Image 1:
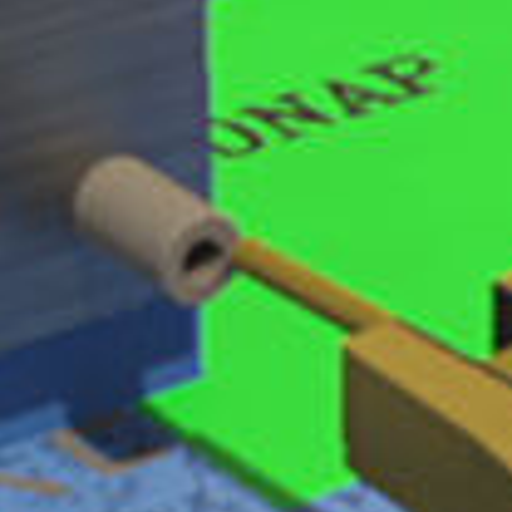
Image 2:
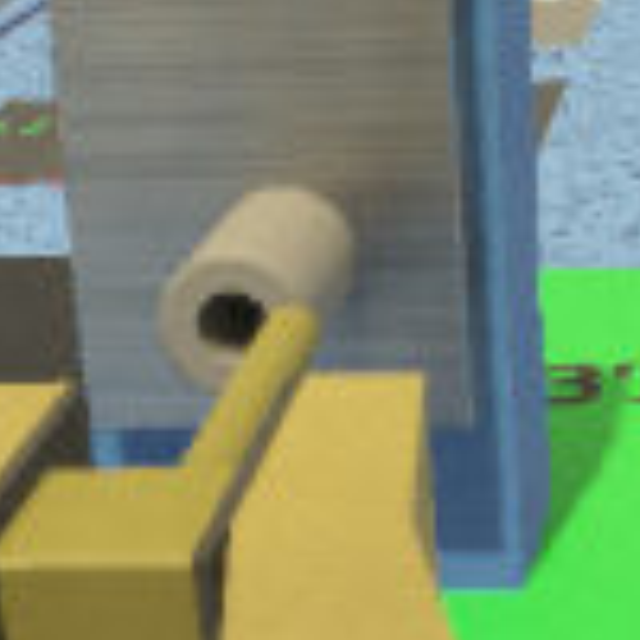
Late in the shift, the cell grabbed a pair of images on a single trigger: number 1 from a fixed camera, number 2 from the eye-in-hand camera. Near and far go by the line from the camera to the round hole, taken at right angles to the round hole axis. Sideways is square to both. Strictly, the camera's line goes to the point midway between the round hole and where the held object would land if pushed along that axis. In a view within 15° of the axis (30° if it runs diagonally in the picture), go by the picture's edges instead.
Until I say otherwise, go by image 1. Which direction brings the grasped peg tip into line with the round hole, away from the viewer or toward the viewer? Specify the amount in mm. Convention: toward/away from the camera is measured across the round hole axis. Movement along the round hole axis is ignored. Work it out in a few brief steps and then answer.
Image 1: tip at x=244, y=254, round hole at x=203, y=261
Image 2: tip at x=292, y=334, round hole at x=232, y=328
Let g be the gap along the axis, d the offset away from image 1's camera, and s the offset downward in image 1
s ≈ -3.1 mm
In image 1 it looks 3.5 mm out along the axis: 0.68 g + 0.74 d = 3.5
In image 2 it looks 3.7 mm across the axis (right is positive): 1.0 d - 0.06 s = 3.7
Solving: g = 1.3 mm, d = 3.5 mm
Final answer: 3.5 mm toward

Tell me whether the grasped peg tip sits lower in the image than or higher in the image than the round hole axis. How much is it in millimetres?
3.1 mm higher
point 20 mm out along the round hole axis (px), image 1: x=308, y=330
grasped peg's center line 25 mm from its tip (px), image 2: x=226, y=452
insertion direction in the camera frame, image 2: [0.00, -0.37, 0.93]
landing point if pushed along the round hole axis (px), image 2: x=295, y=329
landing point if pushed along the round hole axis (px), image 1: x=237, y=250

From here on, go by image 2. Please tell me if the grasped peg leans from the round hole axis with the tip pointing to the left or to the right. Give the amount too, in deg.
3° left
